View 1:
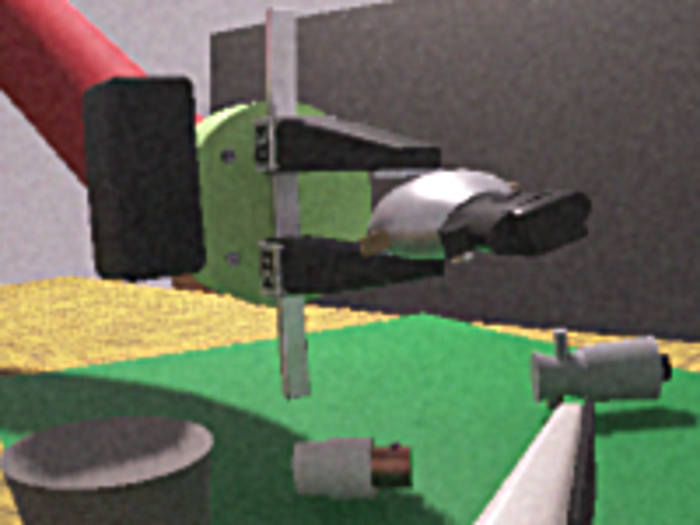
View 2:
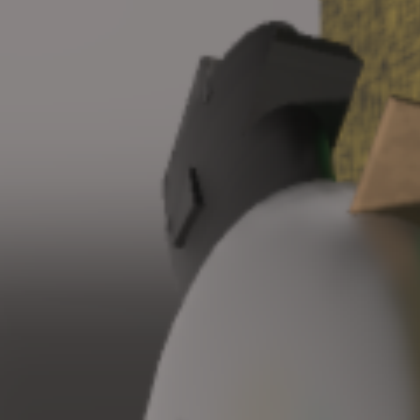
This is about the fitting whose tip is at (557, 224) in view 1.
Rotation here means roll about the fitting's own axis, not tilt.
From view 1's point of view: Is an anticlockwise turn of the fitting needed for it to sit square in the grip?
No

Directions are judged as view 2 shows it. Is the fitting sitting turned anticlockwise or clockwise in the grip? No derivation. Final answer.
Clockwise

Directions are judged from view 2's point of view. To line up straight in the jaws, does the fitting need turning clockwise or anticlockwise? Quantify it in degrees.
Anticlockwise, 16°

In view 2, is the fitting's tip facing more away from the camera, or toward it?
Away
